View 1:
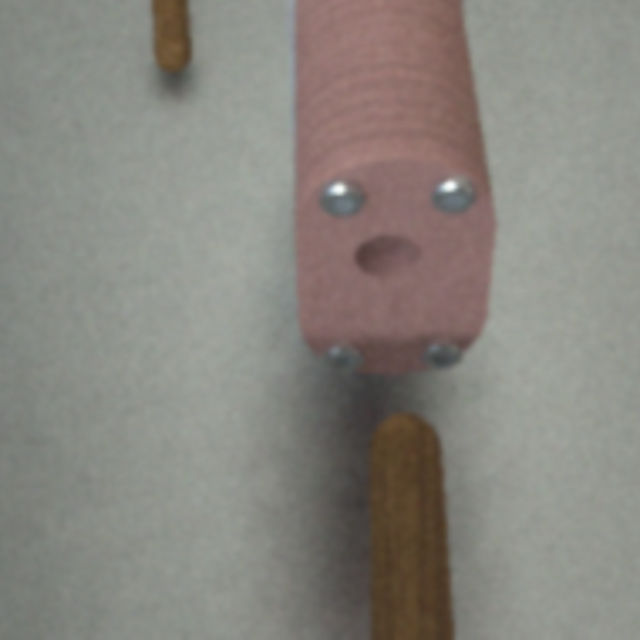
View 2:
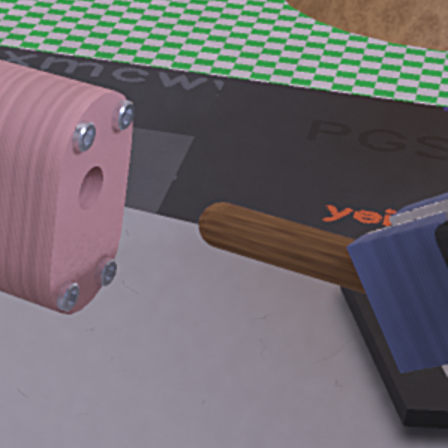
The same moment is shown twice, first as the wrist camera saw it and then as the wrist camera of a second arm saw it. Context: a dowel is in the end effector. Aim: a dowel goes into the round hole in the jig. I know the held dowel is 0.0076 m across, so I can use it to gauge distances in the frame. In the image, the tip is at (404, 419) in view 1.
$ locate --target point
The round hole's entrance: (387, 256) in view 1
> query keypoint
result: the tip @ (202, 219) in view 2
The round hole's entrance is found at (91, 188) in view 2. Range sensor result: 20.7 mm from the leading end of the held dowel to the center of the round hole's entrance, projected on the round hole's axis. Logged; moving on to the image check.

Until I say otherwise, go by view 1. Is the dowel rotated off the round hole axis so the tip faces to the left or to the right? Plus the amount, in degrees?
1.9° right
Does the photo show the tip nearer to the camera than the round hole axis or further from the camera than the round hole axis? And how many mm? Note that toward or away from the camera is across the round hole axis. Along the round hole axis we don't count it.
0.3 mm nearer
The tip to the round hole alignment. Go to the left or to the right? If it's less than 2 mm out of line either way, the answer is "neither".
neither
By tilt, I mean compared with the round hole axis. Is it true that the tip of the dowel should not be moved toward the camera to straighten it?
No
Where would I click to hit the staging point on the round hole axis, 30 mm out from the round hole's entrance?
(405, 510)
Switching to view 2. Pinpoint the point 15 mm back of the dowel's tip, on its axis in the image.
(285, 244)
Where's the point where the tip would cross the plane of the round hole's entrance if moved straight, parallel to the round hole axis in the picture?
(92, 185)
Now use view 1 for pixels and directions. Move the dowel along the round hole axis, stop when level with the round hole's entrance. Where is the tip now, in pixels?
(392, 254)
